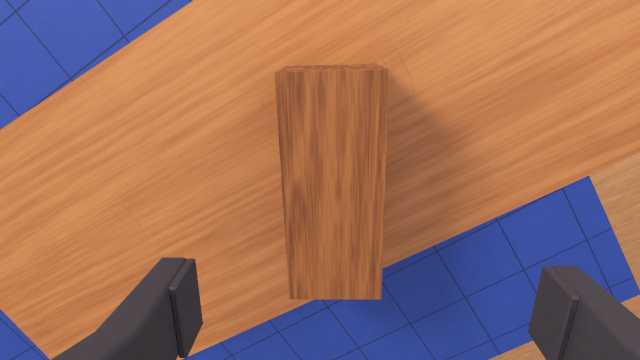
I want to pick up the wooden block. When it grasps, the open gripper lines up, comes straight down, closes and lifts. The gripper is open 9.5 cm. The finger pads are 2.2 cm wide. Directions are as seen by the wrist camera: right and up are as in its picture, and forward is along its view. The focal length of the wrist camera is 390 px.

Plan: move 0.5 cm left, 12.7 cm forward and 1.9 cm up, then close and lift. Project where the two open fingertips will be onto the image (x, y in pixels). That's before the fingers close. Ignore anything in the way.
(255, 201) and (411, 204)

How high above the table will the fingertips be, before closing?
6.5 cm

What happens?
The fingers miss it, and close on air.

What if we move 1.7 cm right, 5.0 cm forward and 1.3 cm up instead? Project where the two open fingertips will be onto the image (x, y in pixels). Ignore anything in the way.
(277, 225) and (508, 230)

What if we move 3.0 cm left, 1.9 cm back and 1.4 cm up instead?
(51, 257) and (450, 266)

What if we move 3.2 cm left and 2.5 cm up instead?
(88, 204) and (420, 210)
